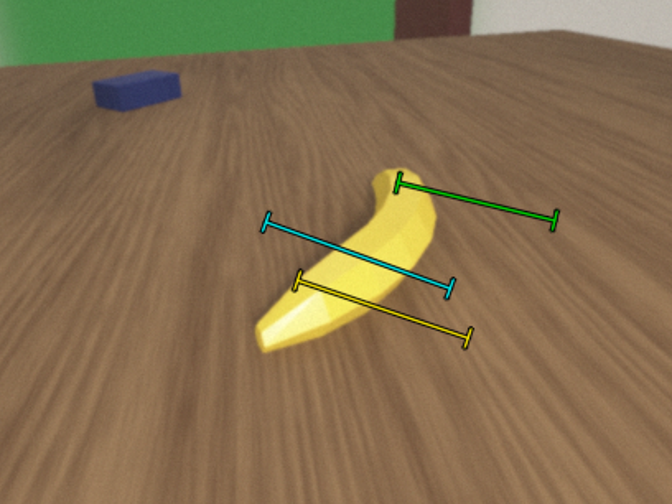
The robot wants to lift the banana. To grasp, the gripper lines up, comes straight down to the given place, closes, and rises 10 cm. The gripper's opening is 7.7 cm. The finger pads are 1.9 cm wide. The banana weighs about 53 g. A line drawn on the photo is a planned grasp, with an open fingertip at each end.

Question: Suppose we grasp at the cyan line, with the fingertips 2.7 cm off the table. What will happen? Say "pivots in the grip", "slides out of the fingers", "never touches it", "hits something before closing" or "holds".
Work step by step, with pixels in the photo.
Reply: Open fingertips: (265, 222) and (450, 288)
Way in: clear.
Between the pads: nothing. They close 0.4 cm short of it.
Answer: never touches it
